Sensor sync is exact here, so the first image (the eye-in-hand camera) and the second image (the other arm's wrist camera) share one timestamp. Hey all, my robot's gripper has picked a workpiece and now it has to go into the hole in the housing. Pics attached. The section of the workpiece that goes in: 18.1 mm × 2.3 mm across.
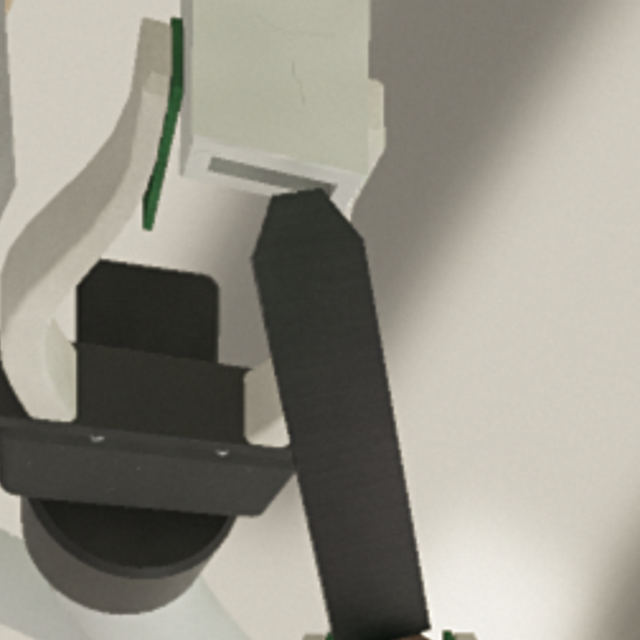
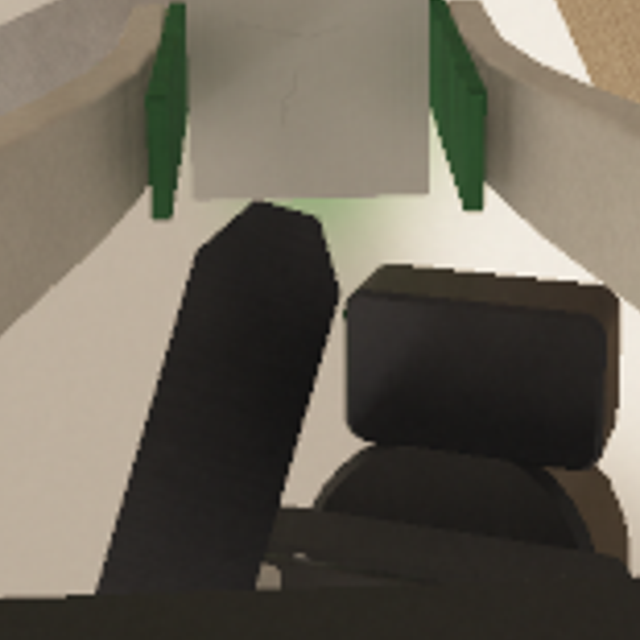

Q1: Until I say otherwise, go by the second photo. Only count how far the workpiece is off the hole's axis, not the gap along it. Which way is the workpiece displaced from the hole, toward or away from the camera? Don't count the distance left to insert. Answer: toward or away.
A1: away
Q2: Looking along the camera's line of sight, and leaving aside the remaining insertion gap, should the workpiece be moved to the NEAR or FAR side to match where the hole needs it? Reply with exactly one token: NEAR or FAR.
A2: NEAR
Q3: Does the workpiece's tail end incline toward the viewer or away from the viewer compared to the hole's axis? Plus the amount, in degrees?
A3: 16° toward
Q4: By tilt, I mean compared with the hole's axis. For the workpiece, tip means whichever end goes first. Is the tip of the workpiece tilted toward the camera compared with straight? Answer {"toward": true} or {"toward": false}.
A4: {"toward": false}
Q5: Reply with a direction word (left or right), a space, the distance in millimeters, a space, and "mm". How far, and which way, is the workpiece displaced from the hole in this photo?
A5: left 3 mm
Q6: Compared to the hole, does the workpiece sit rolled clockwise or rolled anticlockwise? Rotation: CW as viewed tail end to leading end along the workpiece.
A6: anticlockwise
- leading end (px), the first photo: [296, 192]
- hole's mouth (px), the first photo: [273, 177]
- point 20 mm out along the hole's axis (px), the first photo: [272, 307]
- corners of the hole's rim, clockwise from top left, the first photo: [212, 156], [338, 184], [330, 198], [206, 170]
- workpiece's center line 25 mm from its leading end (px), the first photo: [329, 364]
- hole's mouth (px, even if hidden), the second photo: [310, 187]
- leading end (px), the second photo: [287, 207]
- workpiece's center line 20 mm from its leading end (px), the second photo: [240, 368]
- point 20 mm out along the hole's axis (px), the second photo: [313, 347]
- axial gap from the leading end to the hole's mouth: 0.3 cm
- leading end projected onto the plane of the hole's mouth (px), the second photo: [287, 180]
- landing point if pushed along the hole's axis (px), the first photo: [296, 169]
